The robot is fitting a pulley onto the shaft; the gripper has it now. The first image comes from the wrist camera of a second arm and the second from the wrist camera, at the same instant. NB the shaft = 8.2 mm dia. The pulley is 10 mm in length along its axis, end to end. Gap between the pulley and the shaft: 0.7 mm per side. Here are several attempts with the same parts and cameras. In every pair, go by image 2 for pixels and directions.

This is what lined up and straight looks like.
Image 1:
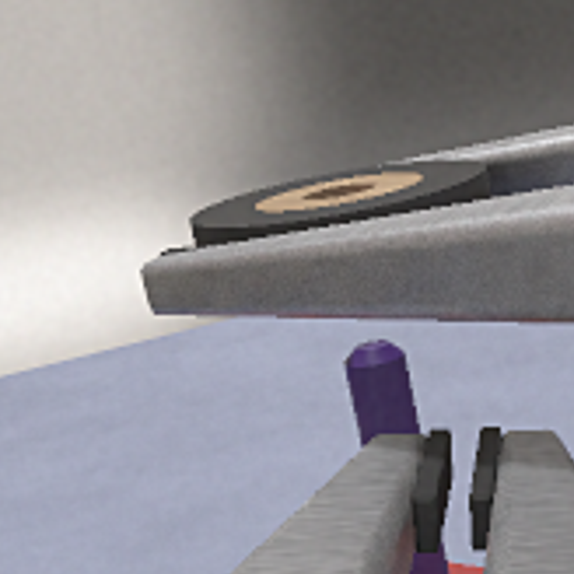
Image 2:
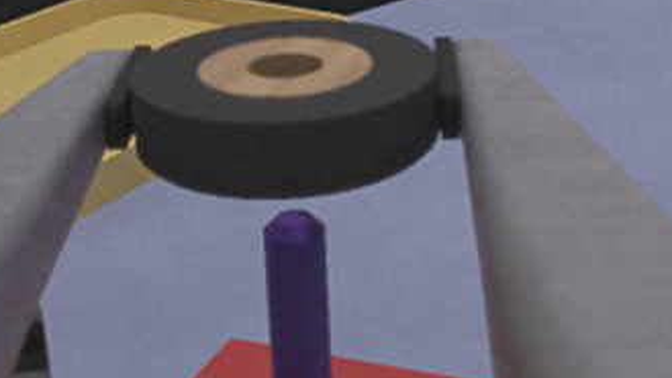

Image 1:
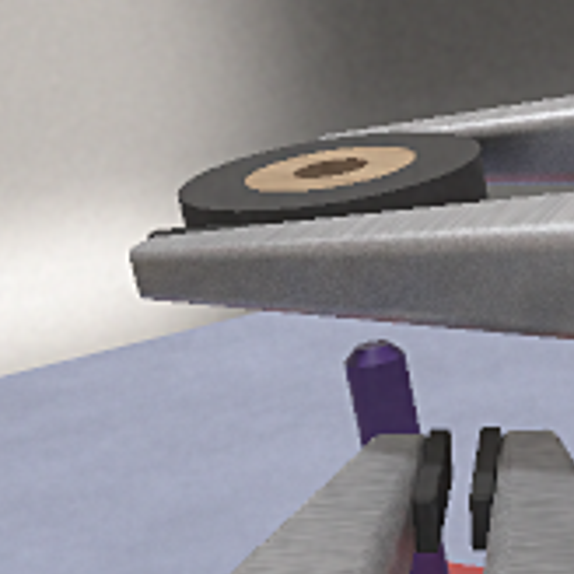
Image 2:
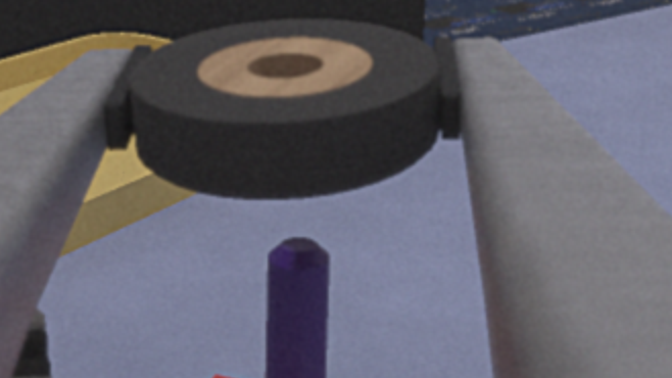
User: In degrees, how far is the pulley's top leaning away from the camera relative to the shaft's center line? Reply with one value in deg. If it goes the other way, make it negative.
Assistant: -3

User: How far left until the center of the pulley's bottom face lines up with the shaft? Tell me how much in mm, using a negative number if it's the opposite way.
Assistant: -1.6

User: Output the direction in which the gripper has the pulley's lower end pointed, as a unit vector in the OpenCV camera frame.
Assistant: [0.02, 0.96, 0.29]

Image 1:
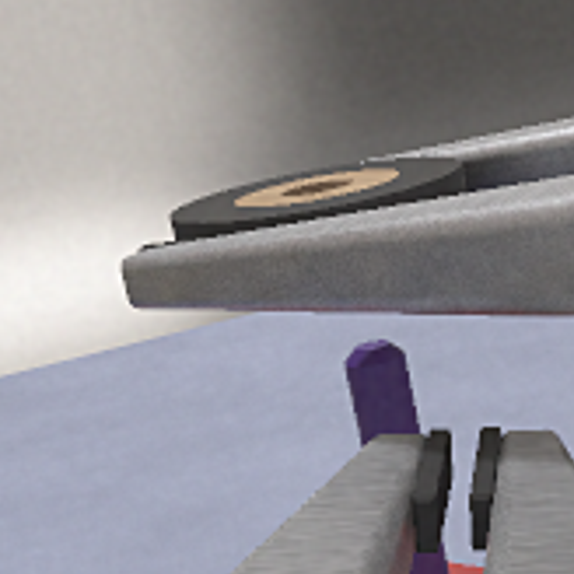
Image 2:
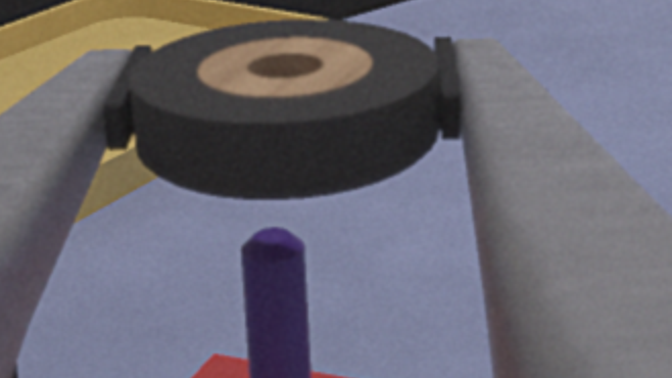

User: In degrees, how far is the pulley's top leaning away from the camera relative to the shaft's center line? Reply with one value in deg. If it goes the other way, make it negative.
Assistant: 0

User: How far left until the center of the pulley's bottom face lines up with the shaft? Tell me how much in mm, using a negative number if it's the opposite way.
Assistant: 2.9

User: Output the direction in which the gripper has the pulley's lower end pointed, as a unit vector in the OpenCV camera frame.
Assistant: [0.02, 0.96, 0.29]

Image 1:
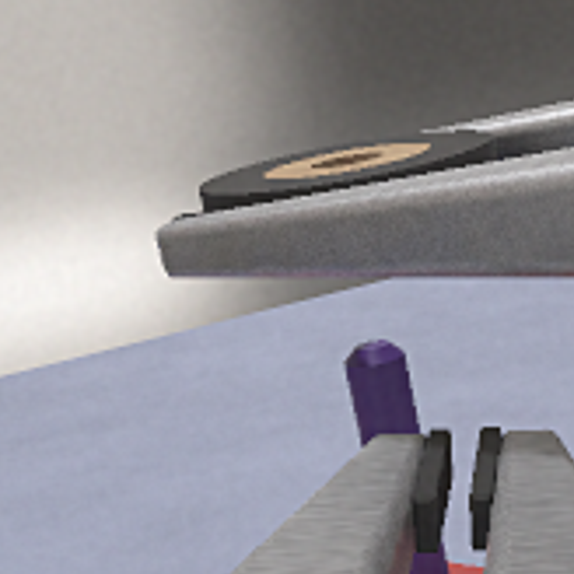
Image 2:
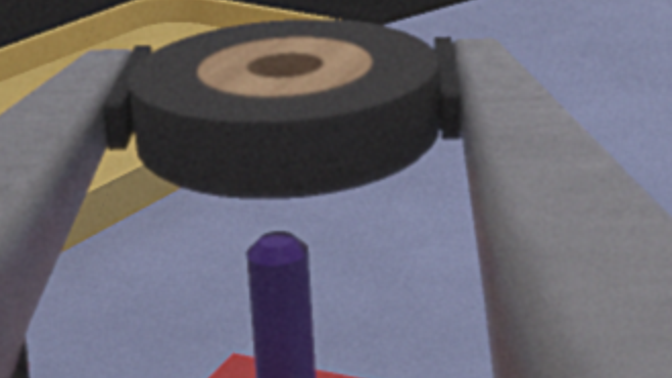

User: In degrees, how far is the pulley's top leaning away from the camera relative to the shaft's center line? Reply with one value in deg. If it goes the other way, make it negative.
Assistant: 0

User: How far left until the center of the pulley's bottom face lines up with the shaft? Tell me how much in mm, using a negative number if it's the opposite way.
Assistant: 2.5

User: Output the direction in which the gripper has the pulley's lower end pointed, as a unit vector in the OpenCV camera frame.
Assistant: [0.03, 0.96, 0.29]

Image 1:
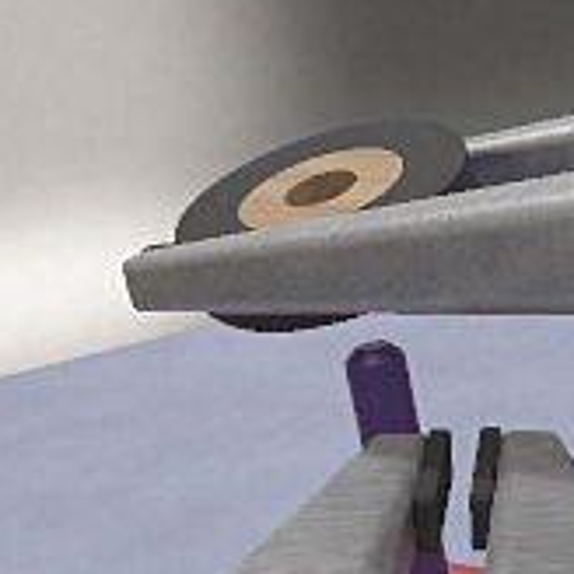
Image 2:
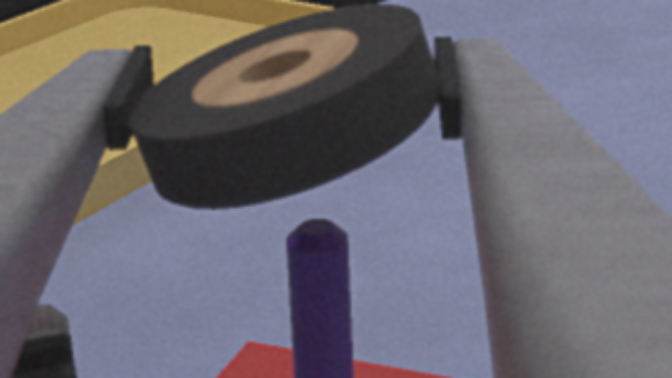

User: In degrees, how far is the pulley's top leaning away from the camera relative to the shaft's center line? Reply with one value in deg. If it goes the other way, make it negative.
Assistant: 2

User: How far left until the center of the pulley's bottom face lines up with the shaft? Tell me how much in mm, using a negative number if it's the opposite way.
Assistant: -1.5

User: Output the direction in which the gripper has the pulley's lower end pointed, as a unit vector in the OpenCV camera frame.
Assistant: [0.29, 0.91, 0.28]

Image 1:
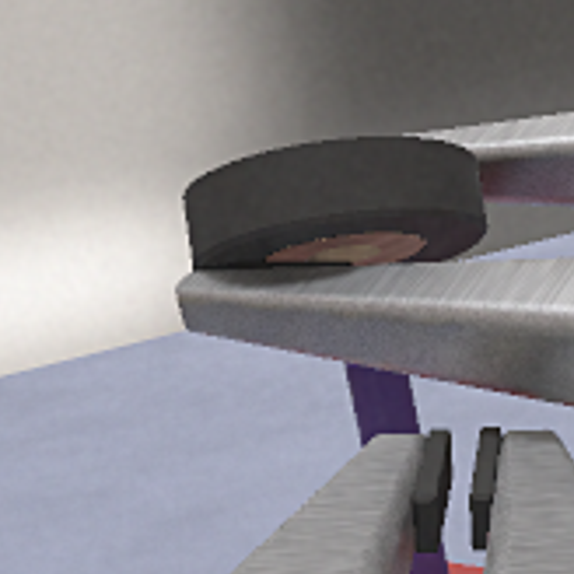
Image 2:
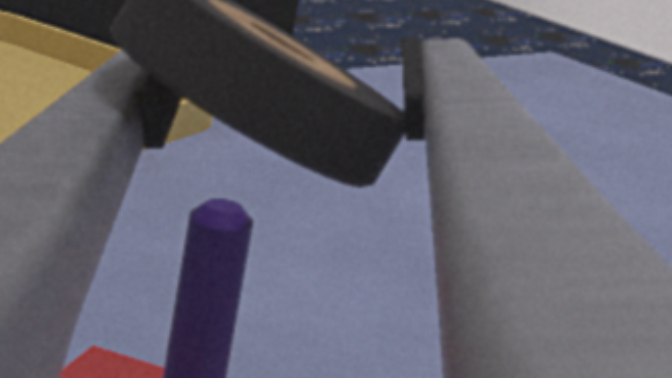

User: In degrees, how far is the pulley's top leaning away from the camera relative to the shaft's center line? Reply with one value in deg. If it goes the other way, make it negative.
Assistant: 9

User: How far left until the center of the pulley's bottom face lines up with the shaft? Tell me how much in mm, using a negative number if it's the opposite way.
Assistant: 0.2

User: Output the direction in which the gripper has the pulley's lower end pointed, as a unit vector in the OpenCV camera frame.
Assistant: [-0.52, 0.85, 0.00]
